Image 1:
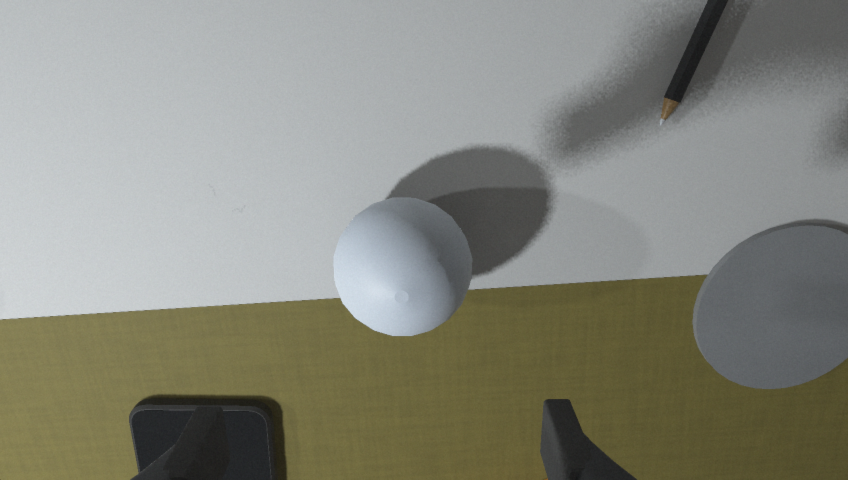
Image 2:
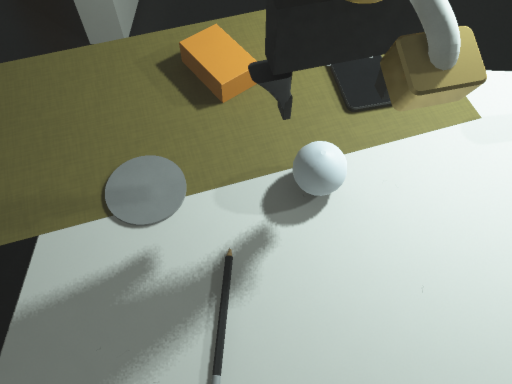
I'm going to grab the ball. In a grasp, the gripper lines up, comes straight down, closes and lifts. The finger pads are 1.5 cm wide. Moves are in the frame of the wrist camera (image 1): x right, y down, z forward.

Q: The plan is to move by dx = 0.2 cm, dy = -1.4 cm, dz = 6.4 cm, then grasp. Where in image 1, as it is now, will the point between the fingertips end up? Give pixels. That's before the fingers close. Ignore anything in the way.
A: (401, 337)

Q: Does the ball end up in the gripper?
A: No.

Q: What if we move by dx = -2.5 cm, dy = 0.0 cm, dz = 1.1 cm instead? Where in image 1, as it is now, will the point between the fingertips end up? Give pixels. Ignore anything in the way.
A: (300, 416)

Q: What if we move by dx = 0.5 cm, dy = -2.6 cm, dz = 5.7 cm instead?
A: (408, 306)

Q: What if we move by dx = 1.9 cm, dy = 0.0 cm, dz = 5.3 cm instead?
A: (449, 381)

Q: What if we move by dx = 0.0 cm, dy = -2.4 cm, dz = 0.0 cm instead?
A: (384, 337)
